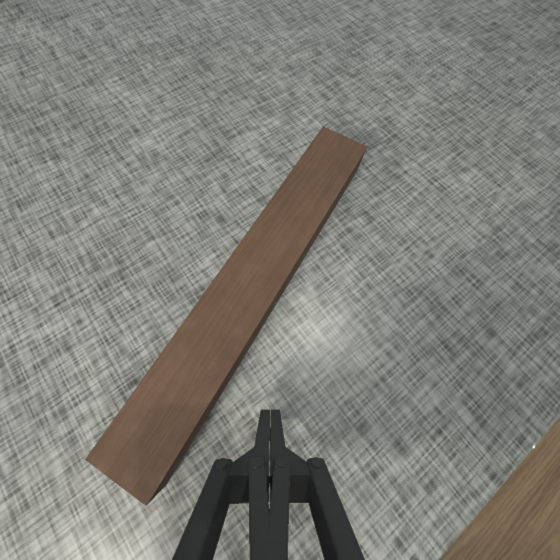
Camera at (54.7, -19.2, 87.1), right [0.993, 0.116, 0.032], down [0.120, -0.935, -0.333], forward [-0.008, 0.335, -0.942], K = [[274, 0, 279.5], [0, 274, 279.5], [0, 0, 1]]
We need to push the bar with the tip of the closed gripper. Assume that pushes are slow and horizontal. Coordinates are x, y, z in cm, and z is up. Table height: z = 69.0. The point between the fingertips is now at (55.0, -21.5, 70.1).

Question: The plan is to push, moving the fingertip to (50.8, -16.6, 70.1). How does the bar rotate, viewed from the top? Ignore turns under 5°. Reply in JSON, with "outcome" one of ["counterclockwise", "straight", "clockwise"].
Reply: {"outcome": "clockwise"}

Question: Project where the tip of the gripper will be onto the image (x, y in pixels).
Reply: (213, 324)

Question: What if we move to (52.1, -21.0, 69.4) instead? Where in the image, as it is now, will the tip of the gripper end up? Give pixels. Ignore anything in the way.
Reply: (222, 403)
